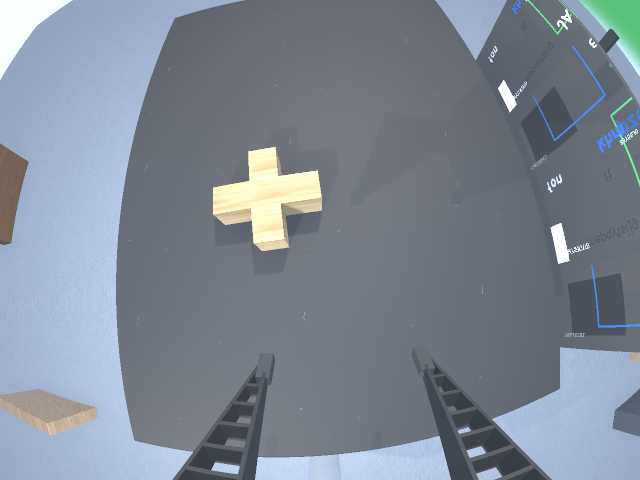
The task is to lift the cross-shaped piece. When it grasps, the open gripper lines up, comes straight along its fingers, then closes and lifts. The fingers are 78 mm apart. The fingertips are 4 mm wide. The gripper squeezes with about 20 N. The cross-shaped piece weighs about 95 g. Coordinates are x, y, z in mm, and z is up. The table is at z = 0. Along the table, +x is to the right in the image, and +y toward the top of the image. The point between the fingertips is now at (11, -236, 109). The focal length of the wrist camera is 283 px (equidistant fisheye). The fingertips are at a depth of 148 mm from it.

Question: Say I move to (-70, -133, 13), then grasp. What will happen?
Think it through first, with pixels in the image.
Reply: Open fingertips: (214, 228) and (292, 225)
Their height above the table: 13 mm
Way in: clear.
The fingers overlap it by 28 mm from their tips.
Width at the pads: 28 mm
Once gripped, the pads press on it about 5° from head-on.
Weight: about 95 g
Center of mass: (268, 198)
The pads can hold that.
Answer: It's held firmly, and lifts cleanly.
